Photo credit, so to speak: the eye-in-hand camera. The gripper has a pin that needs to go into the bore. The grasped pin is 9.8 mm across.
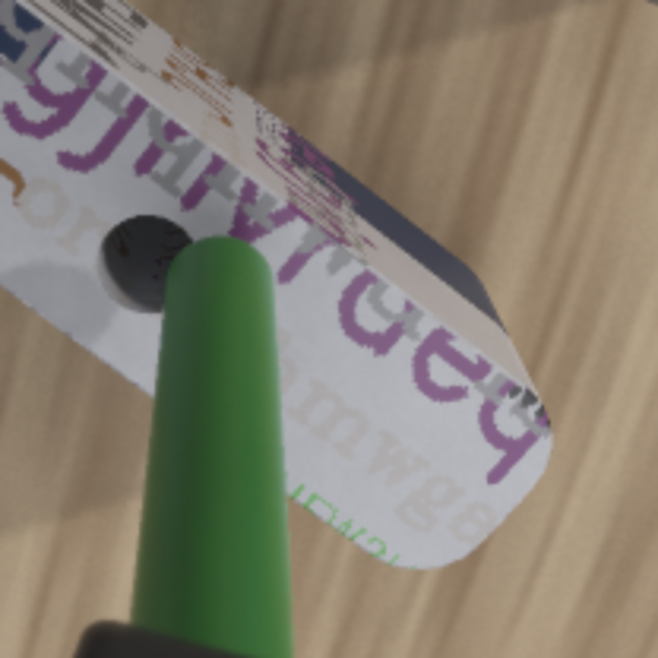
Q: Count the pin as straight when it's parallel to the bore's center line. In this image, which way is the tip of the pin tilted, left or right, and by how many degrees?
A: Left, 2 degrees

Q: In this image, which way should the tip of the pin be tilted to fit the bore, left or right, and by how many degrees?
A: Right, 2 degrees

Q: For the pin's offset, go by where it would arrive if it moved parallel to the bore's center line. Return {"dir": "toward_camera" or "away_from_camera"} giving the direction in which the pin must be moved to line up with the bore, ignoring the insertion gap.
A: {"dir": "away_from_camera"}

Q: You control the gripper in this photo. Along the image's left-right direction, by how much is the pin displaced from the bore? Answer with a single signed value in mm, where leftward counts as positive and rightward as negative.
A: -6.9 mm

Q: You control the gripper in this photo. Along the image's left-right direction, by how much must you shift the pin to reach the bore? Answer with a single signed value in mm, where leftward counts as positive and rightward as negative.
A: +6.9 mm

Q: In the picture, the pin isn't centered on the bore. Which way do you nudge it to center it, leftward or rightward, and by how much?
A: Leftward, 6.9 mm

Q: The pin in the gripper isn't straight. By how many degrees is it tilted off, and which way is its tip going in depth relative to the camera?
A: 6°, tip toward the camera

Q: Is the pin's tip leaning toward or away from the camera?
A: It's leaning toward the camera.

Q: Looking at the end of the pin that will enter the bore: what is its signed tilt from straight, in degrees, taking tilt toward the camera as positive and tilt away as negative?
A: 6°
